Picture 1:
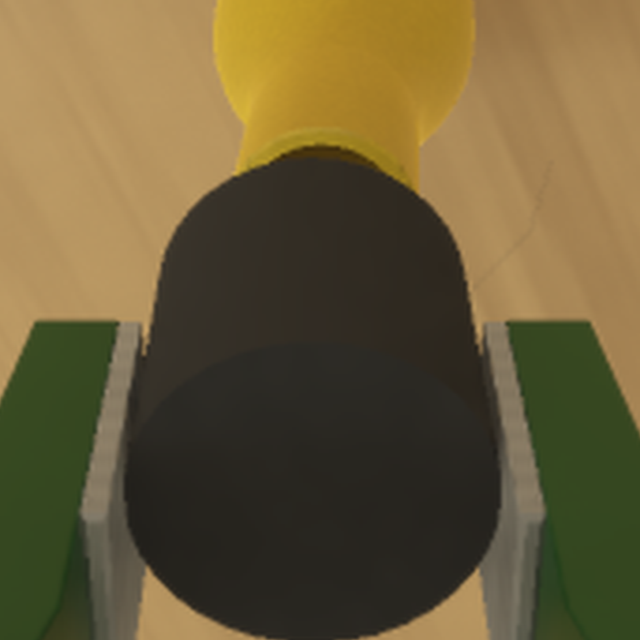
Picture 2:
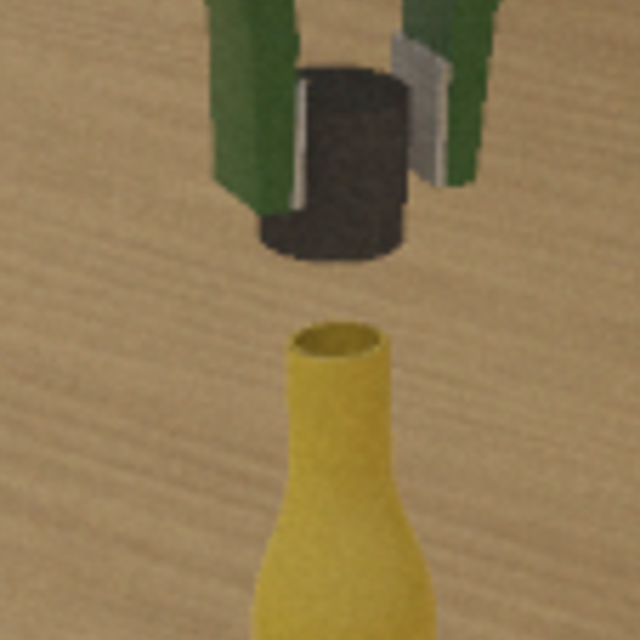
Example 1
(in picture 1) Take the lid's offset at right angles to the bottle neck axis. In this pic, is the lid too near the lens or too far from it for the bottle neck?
Too near
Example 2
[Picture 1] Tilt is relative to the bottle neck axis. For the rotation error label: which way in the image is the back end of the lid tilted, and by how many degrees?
Right, 3°
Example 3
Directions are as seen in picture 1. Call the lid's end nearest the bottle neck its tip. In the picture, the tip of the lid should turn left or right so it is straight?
right
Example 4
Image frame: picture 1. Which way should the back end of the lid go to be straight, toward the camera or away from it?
Toward the camera, by 2°.
